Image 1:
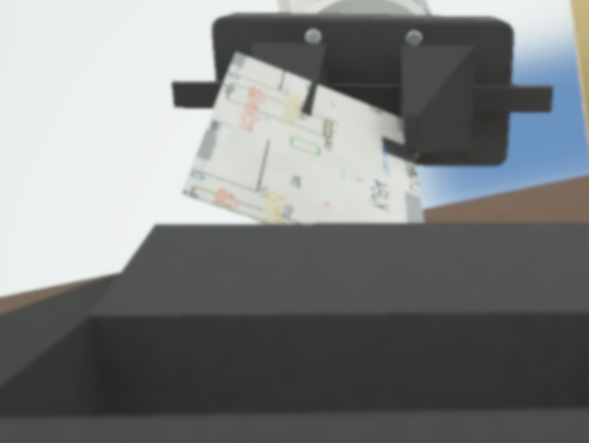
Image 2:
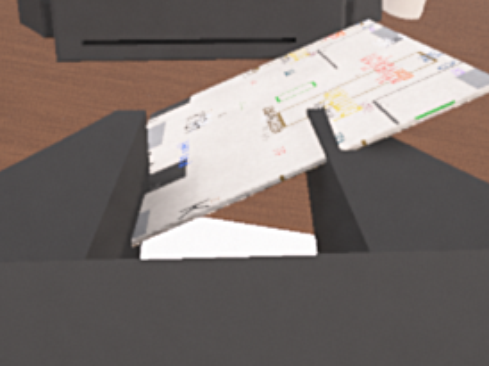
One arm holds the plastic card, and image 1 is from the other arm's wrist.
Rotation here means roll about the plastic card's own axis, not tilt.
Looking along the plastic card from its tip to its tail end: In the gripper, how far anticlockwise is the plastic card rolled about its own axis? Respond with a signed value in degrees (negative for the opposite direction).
-23
